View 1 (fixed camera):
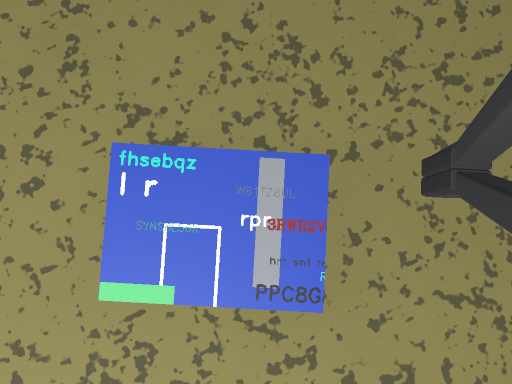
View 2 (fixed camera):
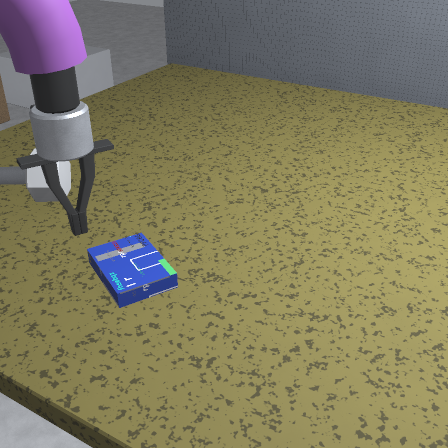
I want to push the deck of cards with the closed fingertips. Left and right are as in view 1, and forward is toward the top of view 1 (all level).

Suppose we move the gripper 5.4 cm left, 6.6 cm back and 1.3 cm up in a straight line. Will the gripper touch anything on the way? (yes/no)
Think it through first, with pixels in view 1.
Path of the gripper's tip: (438, 178) to (320, 342)
Height above the table: 1.4 cm to 2.7 cm
Nothing is in the way.
Answer: no
